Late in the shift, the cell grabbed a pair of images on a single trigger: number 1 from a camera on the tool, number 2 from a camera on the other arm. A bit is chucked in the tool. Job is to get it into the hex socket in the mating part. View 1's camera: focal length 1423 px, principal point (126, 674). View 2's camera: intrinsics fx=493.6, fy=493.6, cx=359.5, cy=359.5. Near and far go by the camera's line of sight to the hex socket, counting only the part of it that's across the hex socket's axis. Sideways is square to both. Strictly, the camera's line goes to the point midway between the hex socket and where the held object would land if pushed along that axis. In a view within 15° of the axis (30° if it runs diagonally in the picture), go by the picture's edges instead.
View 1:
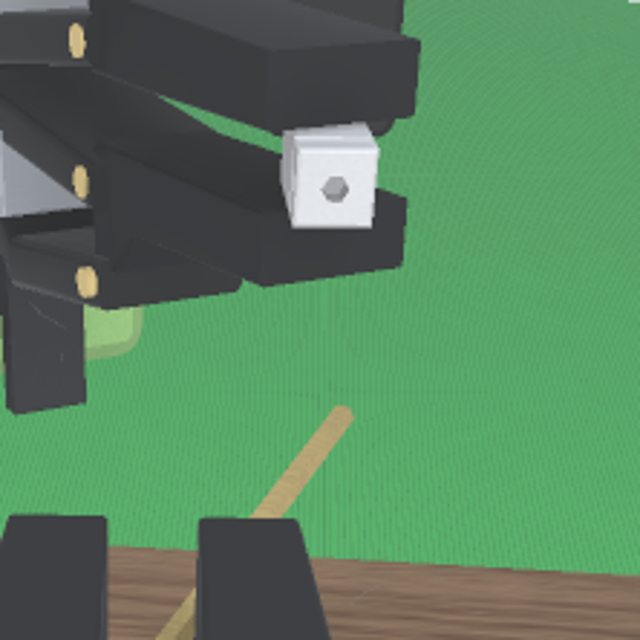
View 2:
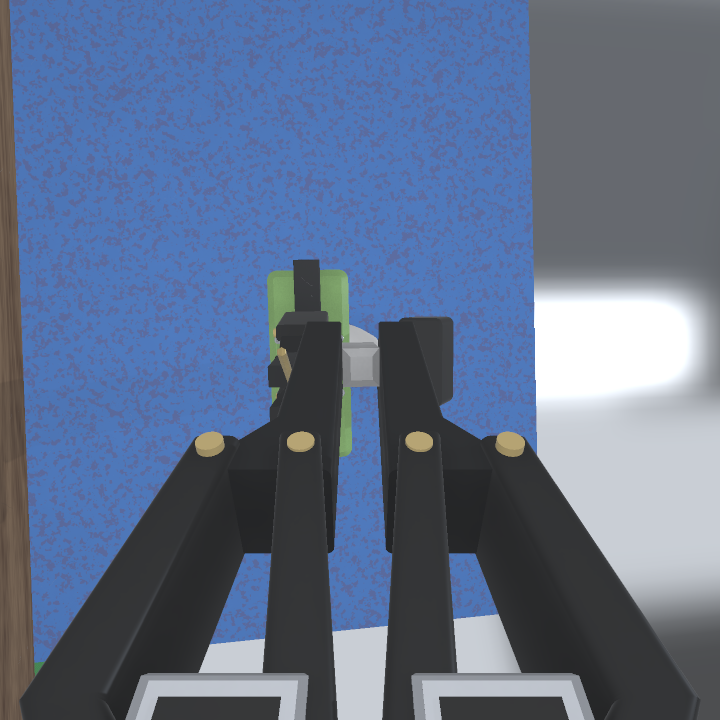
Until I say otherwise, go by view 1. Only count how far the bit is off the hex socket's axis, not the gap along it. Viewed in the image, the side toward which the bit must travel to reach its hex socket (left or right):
Right
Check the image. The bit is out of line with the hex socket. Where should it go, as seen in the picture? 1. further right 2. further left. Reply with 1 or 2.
1
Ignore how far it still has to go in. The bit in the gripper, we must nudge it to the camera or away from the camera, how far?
To the camera, 22.0 mm.
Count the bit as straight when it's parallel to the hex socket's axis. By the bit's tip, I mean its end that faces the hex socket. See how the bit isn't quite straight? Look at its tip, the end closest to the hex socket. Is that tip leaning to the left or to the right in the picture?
Right
